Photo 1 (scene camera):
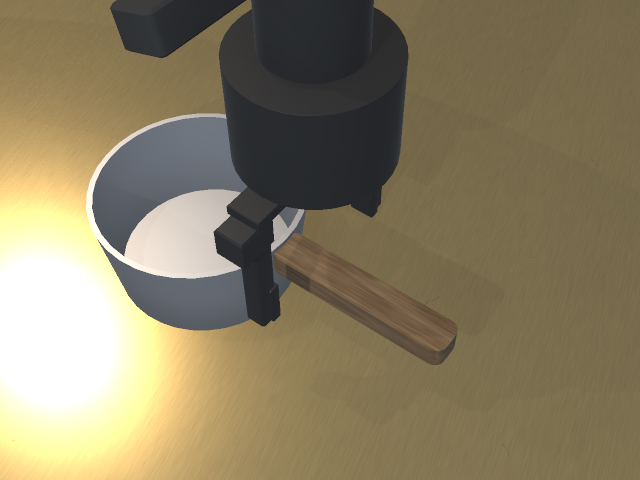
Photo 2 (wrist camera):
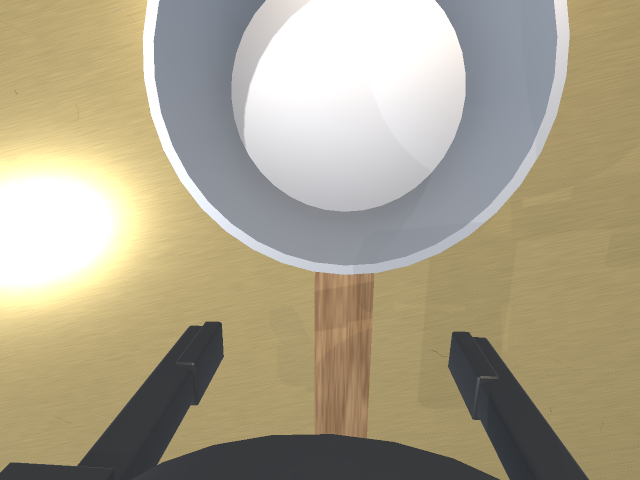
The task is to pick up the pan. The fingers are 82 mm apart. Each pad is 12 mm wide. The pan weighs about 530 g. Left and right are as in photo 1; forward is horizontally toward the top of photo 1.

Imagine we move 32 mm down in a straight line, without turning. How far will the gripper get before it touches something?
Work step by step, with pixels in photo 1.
Path of the gripper's tip: [317, 258] to [318, 291]
Height above the table: 69 mm to 38 mm
Nothing is in the way.
Answer: All the way
